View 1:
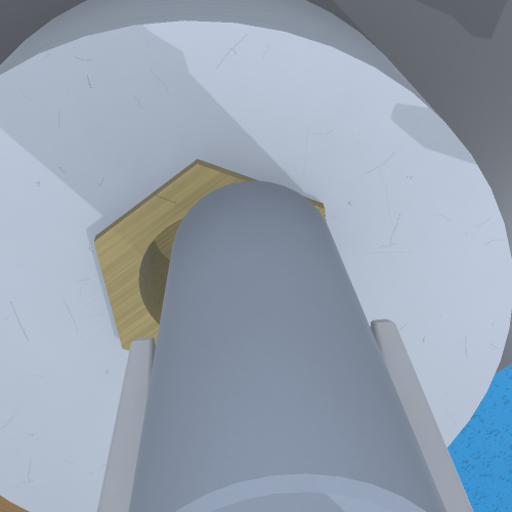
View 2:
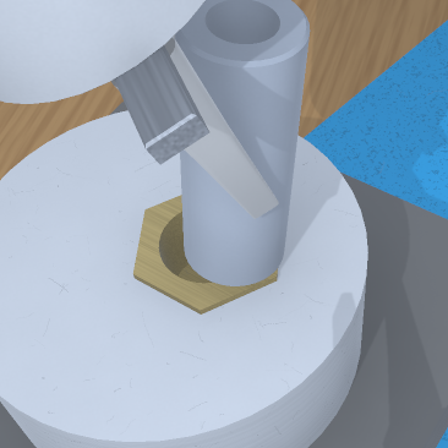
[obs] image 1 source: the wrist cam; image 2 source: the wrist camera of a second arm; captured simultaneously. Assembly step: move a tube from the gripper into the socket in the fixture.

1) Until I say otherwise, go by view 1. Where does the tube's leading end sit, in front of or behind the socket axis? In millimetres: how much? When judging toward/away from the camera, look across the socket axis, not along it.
6.5 mm in front

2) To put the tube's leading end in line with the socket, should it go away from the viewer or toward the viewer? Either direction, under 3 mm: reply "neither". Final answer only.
Away

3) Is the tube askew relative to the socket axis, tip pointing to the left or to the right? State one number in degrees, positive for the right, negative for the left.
0.3

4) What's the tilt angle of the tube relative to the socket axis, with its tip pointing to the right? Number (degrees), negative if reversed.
0.3

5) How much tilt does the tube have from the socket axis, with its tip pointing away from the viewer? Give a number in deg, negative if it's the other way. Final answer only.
7.4

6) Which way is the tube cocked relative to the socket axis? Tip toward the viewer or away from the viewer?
Away
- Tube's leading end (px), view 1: [253, 258]
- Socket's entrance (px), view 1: [218, 282]
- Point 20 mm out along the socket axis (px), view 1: [220, 343]
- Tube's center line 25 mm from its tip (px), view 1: [260, 319]
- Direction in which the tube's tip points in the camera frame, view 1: [-0.01, -0.32, 0.95]
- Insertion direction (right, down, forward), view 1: [-0.02, -0.44, 0.90]
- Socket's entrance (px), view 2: [208, 241]
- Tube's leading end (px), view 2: [234, 246]
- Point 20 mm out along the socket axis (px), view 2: [200, 201]
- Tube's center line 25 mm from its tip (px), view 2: [236, 190]
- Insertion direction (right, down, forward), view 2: [0.04, 0.54, 0.84]
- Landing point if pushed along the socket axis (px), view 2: [235, 251]
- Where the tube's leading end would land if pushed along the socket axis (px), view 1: [252, 251]

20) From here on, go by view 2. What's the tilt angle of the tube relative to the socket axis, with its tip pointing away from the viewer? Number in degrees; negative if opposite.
-1.8

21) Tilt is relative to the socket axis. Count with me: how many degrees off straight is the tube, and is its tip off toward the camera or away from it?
1.8 degrees, toward the camera.
